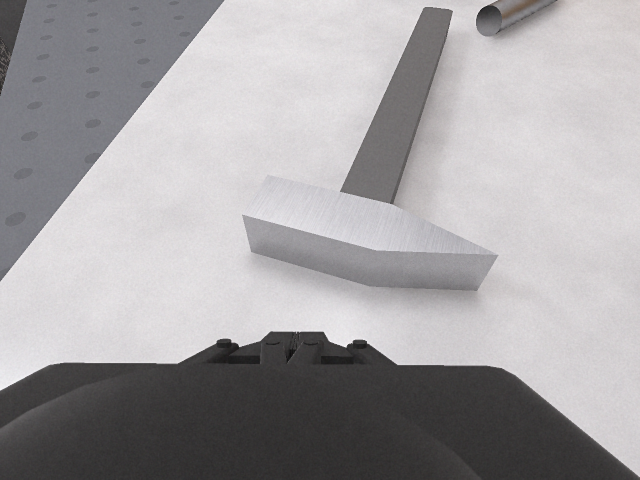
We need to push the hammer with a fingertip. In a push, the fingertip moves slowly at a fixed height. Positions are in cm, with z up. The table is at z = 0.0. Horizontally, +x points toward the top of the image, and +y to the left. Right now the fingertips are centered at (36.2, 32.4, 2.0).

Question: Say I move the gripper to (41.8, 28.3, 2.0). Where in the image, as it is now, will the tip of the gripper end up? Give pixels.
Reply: (390, 230)

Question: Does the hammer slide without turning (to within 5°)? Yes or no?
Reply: No

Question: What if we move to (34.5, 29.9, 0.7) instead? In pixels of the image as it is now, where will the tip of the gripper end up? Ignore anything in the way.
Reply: (364, 407)

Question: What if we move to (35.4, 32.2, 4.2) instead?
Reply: (299, 341)

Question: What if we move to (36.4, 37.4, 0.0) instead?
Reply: (178, 362)
